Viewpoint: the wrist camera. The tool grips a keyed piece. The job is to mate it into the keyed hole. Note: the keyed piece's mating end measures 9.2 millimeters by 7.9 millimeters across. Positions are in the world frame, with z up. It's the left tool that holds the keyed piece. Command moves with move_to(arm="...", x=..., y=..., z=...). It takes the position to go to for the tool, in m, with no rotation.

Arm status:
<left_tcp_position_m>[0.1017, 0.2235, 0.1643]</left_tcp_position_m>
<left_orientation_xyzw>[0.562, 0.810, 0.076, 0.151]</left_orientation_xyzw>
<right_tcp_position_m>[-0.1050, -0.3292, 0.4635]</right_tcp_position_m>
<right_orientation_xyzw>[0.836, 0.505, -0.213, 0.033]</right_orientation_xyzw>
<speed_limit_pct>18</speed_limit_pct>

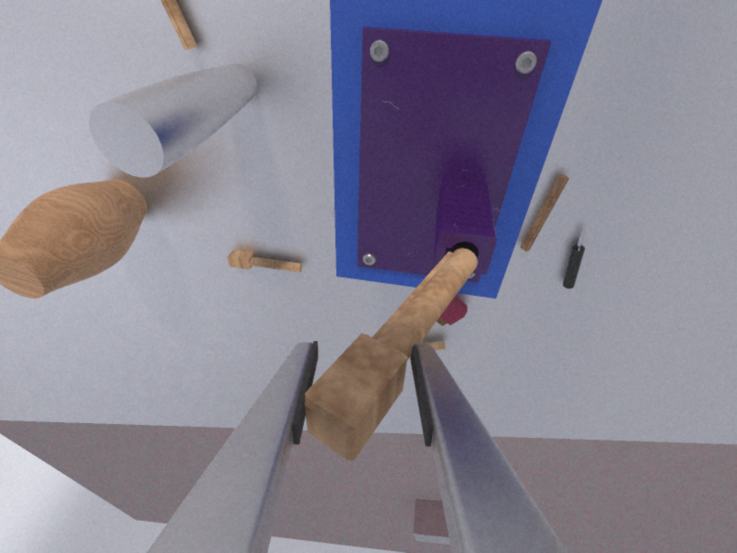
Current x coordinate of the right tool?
-0.1050

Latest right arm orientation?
[0.836, 0.505, -0.213, 0.033]

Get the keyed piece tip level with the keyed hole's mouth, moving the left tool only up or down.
move_to(arm="left", x=0.1017, y=0.2235, z=0.1620)

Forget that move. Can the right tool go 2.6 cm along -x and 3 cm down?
move_to(arm="right", x=-0.1310, y=-0.3292, z=0.4335)
